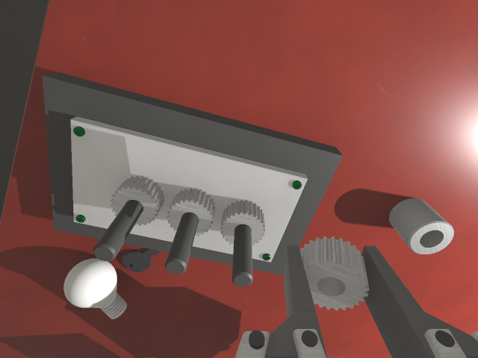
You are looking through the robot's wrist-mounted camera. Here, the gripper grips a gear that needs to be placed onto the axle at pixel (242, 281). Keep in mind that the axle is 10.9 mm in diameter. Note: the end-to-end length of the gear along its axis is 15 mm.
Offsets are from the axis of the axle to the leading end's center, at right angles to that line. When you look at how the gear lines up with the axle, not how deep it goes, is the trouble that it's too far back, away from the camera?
No

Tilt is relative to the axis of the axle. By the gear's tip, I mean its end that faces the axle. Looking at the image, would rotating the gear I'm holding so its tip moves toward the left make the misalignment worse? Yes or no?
No

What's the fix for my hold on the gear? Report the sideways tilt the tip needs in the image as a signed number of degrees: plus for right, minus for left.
-14°

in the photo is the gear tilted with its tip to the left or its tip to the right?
right

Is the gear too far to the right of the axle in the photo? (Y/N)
Y

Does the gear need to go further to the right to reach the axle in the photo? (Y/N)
N

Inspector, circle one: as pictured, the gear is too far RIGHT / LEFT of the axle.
Right
